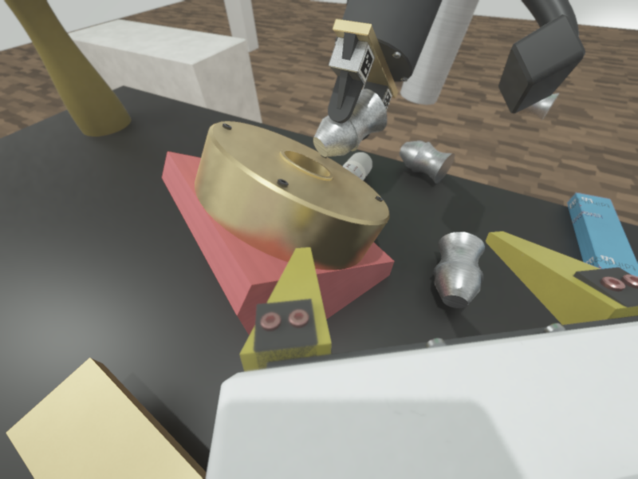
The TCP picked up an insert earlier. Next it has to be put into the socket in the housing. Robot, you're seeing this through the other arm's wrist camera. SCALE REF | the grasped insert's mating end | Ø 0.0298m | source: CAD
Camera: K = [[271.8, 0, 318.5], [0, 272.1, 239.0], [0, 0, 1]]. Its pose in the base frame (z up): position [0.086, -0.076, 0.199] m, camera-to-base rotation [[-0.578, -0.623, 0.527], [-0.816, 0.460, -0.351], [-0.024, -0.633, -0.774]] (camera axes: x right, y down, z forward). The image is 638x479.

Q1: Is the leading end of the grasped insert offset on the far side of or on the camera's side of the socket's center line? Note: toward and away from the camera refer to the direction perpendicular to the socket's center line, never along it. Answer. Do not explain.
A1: far side
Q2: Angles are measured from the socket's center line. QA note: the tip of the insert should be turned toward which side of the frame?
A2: Right
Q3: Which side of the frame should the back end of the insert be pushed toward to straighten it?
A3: Left
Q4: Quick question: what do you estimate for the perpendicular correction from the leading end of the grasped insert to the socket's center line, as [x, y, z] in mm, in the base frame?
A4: [-16.2, 16.6, 11.4]
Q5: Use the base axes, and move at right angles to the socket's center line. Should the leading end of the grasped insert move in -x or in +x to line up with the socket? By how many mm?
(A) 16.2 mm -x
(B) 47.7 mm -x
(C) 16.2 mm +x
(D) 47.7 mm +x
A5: A
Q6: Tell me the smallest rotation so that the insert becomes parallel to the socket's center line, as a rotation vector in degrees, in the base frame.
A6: [-43, -2, -1]
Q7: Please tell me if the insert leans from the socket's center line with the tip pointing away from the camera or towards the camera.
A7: towards
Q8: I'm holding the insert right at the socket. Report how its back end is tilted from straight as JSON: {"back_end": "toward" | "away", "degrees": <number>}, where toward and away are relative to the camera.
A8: {"back_end": "away", "degrees": 35.1}
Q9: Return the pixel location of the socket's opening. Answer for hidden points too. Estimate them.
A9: (307, 163)
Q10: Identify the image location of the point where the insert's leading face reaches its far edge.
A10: (316, 148)
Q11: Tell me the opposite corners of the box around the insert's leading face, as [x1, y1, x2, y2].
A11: [313, 137, 327, 156]
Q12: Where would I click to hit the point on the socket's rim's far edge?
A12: (310, 158)
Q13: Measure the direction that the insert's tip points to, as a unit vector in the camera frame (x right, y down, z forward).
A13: [-0.77, 0.60, -0.20]
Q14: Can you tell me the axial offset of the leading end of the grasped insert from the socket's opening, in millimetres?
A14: 8.6 mm
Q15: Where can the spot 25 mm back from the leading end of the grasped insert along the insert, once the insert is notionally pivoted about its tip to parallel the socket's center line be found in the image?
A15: (336, 113)
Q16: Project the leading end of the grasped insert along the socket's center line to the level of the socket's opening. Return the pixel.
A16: (315, 157)
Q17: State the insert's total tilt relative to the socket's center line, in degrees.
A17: 43.5 deg
